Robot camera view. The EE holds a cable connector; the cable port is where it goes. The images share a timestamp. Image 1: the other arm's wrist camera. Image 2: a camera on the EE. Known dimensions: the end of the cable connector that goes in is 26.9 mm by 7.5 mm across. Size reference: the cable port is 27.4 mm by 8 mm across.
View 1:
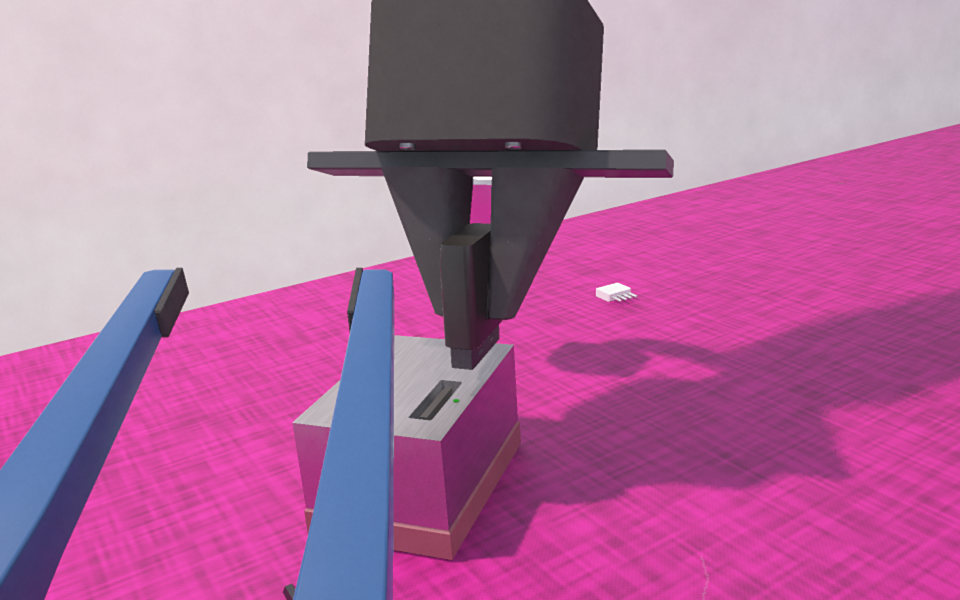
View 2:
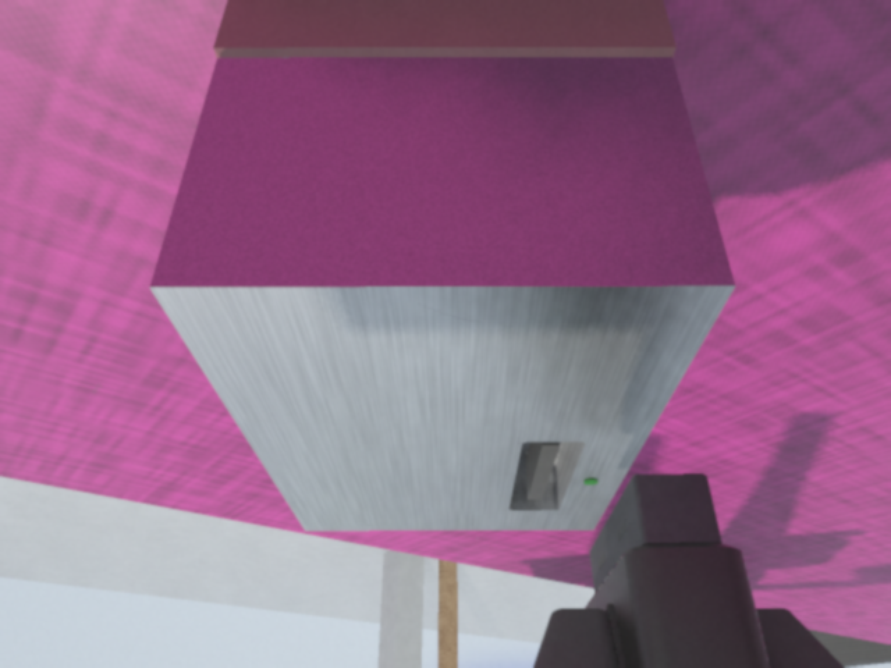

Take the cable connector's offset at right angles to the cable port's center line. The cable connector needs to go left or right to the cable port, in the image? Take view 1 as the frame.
Left

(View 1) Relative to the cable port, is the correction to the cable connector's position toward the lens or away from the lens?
Toward the lens

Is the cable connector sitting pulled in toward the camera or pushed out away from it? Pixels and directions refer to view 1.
Pushed out away from the camera, 11 mm.

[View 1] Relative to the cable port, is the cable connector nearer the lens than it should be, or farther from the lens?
Farther
